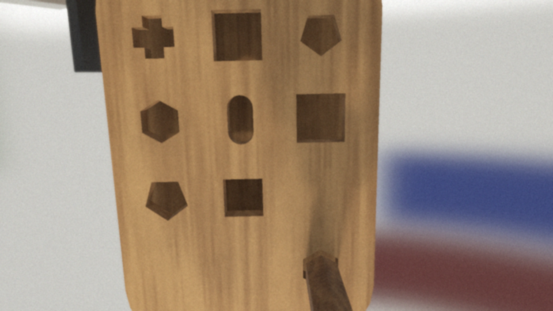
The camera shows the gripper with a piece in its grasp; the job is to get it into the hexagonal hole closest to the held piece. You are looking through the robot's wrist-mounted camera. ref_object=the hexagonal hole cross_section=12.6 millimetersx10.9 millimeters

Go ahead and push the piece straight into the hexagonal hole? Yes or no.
Yes. It's lined up and straight, so guide it straight in.
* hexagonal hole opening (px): (320,268)
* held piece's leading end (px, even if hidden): (320,270)
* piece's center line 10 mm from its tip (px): (325,287)
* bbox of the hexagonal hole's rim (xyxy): [302, 250, 338, 285]
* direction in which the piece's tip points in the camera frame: [0.00, -0.20, 0.98]
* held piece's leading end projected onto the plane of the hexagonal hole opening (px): (320,268)
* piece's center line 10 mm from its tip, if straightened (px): (324,287)
